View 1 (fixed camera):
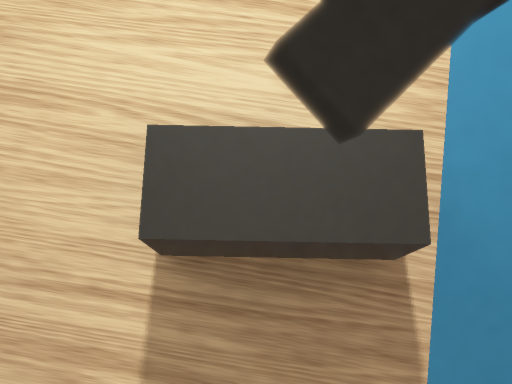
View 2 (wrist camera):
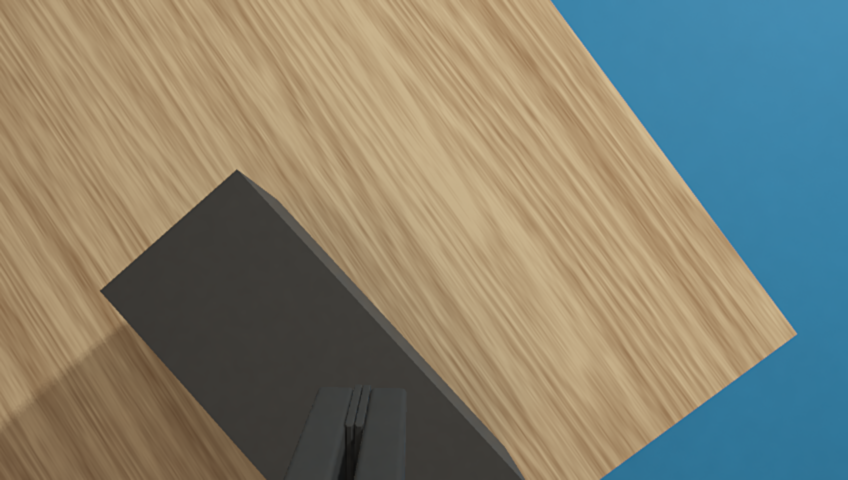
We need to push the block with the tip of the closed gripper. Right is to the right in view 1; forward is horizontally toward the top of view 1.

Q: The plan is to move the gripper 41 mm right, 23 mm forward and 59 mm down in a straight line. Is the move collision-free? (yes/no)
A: yes
